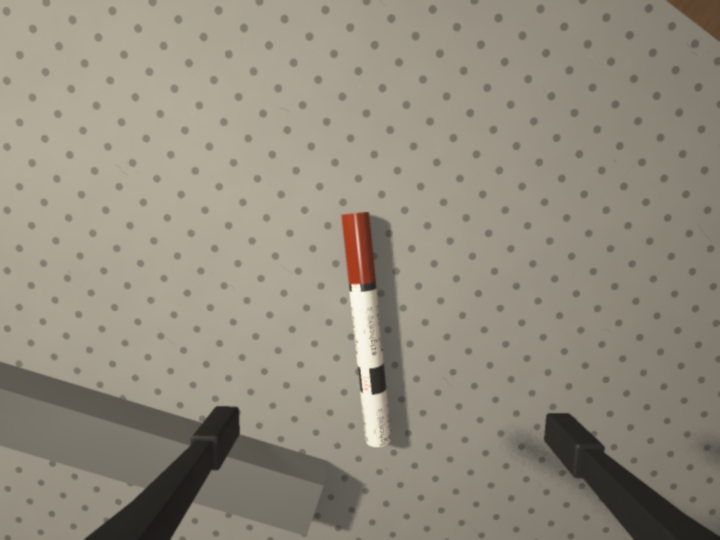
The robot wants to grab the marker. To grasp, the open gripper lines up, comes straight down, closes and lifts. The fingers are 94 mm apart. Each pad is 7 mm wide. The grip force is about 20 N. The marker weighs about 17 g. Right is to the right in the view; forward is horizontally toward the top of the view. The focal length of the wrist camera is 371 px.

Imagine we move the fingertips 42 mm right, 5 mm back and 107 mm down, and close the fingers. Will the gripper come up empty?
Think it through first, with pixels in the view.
Open fingertips: (369, 332) and (527, 335)
Their height above the table: 9 mm
Way in: a finger hits the marker at (368, 343).
Answer: Yes.

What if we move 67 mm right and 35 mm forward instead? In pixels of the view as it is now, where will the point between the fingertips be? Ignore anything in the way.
(621, 312)

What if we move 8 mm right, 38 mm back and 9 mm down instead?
(410, 511)

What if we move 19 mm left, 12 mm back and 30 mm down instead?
(337, 409)
